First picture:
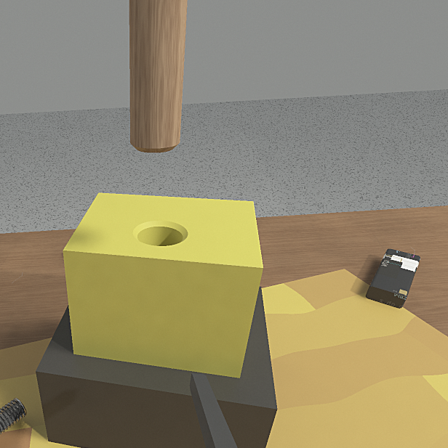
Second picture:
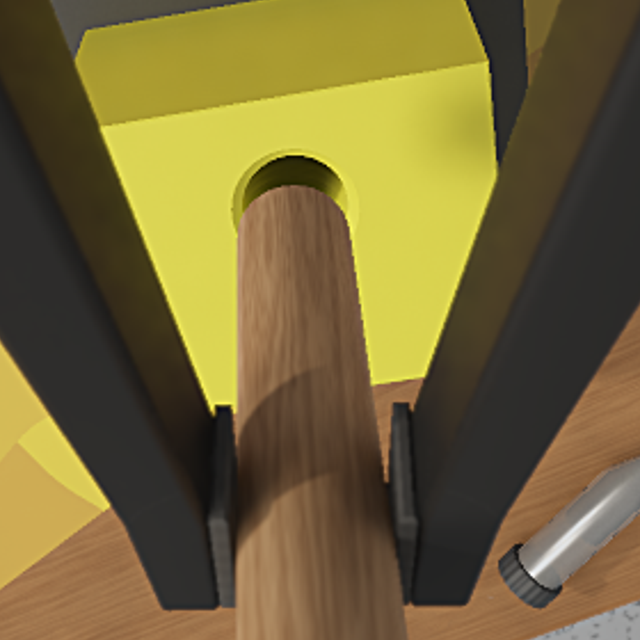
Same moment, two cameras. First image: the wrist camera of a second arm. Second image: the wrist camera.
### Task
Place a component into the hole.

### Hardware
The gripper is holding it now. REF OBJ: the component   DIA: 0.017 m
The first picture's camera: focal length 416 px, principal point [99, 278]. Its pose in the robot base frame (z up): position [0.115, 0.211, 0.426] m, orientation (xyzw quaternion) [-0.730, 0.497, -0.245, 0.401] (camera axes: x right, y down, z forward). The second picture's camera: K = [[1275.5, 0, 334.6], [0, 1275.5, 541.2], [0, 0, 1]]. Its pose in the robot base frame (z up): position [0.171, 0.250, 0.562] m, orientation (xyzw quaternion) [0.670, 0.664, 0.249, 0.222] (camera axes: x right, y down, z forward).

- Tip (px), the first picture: [154, 147]
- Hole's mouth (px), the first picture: [160, 232]
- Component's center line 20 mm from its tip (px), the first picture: [156, 85]
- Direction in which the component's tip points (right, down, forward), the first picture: [0.05, 0.85, 0.53]
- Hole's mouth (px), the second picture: [295, 210]
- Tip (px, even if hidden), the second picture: [293, 232]
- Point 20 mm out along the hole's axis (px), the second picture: [297, 260]
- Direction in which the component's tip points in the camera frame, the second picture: [-0.06, -0.65, 0.76]
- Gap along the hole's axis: 40.8 mm
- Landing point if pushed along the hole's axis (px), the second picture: [290, 130]
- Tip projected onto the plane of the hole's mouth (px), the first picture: [151, 249]

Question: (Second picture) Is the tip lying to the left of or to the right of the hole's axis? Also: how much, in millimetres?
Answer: 0.5 mm left

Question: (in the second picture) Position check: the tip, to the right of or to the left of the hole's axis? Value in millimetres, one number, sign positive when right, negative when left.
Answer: -0.5

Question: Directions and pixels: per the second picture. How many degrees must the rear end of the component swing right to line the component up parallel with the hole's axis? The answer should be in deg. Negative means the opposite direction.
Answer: -1

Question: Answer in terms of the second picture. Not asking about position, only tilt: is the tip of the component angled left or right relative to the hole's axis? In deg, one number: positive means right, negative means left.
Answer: -1

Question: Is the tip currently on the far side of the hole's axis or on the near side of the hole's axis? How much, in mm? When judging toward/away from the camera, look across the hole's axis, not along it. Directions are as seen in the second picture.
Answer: 15.0 mm to the near side

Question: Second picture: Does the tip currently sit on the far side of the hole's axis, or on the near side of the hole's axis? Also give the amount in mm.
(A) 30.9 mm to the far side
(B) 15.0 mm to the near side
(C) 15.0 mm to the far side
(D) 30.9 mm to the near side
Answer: B

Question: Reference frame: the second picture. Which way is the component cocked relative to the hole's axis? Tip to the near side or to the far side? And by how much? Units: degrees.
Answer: 2° to the near side

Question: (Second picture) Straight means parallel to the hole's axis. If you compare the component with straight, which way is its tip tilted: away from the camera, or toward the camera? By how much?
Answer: Toward the camera, 2 degrees
